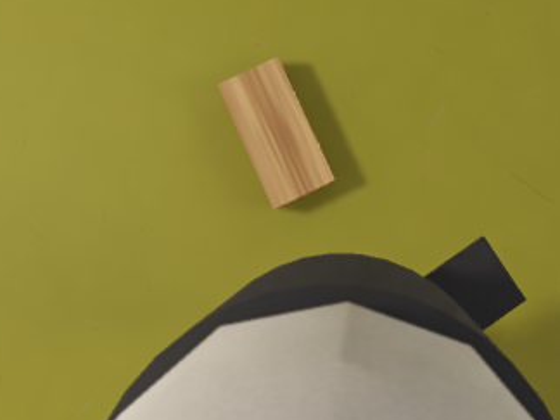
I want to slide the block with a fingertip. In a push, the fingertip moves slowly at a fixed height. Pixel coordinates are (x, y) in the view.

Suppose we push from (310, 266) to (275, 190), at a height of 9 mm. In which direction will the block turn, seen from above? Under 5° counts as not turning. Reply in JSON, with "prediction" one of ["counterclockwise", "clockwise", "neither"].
{"prediction": "clockwise"}

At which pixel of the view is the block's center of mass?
(277, 133)
